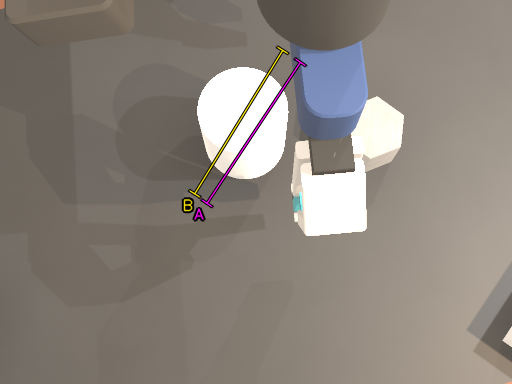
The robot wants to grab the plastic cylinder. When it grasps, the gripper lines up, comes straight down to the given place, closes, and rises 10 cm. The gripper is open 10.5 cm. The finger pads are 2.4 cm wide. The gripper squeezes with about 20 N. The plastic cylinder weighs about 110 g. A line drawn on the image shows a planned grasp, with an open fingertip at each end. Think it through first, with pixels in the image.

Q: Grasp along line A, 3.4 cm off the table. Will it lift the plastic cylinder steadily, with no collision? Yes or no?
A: Open fingertips: (207, 203) and (300, 62)
Way in: clear.
The fingers overlap it by 2.6 cm from their tips.
Width at the pads: 5.1 cm
Once gripped, the pads press on it head-on.
Weight: about 110 g
Center of mass: (243, 126), 0.8 cm horizontally from the middle of where it's gripped
The pads can hold that.
Answer: Yes
